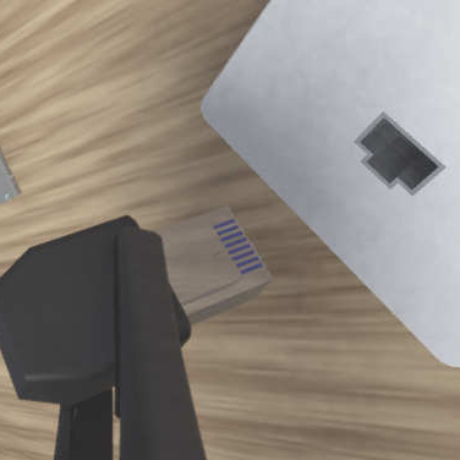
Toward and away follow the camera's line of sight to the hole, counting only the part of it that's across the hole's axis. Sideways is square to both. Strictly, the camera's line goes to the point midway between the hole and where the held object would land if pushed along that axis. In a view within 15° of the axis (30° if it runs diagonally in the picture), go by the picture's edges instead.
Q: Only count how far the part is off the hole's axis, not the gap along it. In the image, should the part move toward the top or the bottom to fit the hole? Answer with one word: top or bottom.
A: bottom
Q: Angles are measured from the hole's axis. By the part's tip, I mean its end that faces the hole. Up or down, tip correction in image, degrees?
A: Up 13°
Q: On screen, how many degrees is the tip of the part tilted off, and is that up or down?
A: 13°, down
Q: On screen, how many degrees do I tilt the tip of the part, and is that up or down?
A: 13°, up
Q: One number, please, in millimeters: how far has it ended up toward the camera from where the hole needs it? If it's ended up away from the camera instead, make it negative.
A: -1 mm
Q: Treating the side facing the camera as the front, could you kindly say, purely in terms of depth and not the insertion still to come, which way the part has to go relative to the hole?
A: Toward the front
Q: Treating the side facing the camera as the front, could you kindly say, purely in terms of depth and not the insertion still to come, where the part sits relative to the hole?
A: Behind it
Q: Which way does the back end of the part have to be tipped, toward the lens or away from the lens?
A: Toward the lens
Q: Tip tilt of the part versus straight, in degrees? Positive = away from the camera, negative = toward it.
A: -12°
